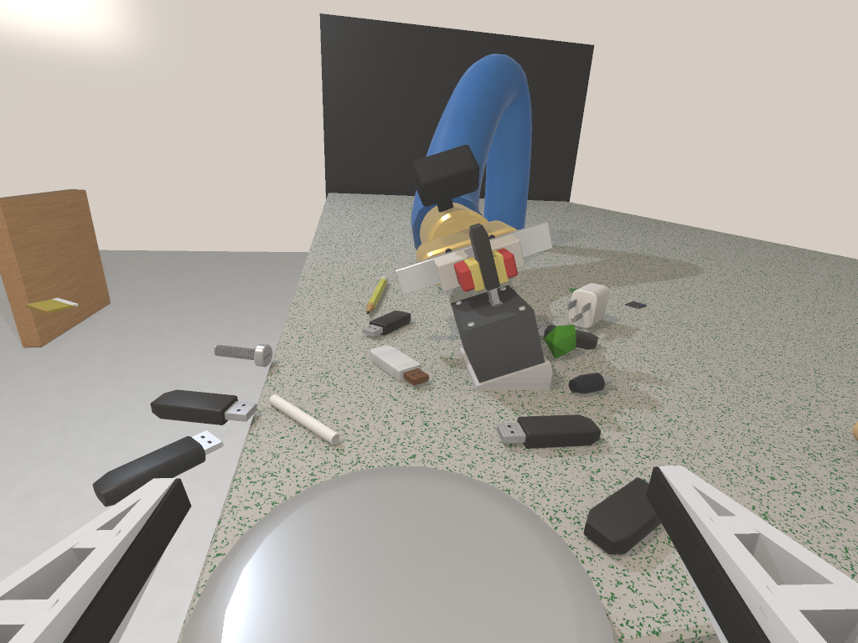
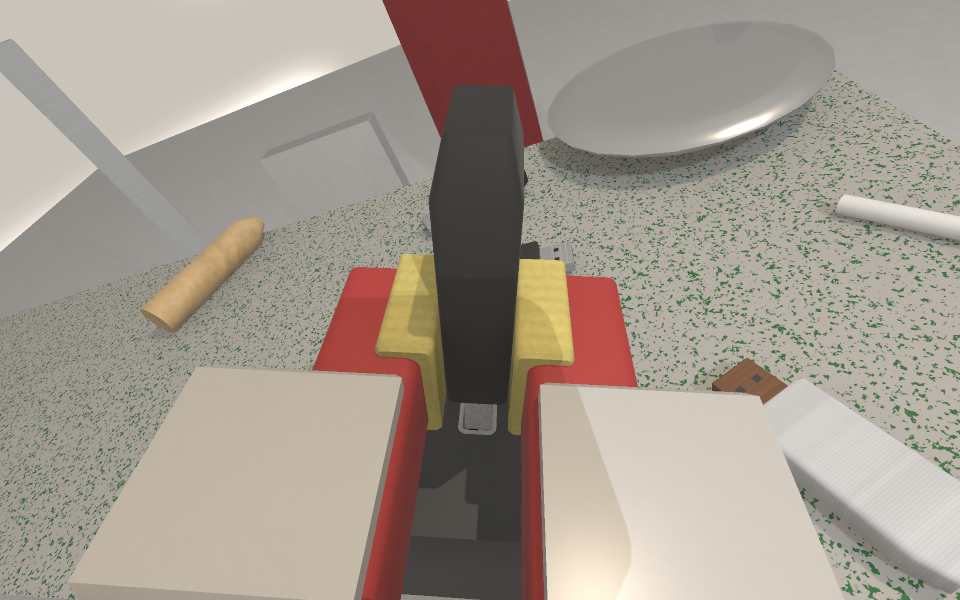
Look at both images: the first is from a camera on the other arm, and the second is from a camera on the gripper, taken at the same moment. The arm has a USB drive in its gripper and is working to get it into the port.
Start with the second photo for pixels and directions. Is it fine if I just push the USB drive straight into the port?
Yes. It's lined up and straight, so slide it straight in.

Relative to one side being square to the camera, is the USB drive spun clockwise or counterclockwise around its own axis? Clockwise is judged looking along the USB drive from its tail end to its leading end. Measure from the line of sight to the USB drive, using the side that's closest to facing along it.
clockwise
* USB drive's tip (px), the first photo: [494, 301]
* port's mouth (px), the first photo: [495, 301]
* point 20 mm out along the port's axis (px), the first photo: [488, 274]
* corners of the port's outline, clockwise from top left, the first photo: [489, 300], [496, 298], [501, 303], [494, 306]
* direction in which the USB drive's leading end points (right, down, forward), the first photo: [0.28, 0.89, 0.37]
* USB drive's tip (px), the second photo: [480, 399]
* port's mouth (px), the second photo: [479, 398]
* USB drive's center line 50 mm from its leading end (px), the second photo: [480, 139]
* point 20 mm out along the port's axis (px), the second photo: [479, 327]
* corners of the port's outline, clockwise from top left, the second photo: [467, 369], [494, 370], [491, 431], [462, 429]
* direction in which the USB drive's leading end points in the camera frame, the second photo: [0.00, 0.70, 0.72]
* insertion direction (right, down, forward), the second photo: [0.00, 0.70, 0.72]
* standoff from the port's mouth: 0.2 mm
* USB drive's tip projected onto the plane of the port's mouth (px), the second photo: [480, 399]
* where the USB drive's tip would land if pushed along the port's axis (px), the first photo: [494, 301]

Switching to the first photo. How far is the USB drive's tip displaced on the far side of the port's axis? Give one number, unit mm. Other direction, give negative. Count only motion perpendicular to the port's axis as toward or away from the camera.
0.2
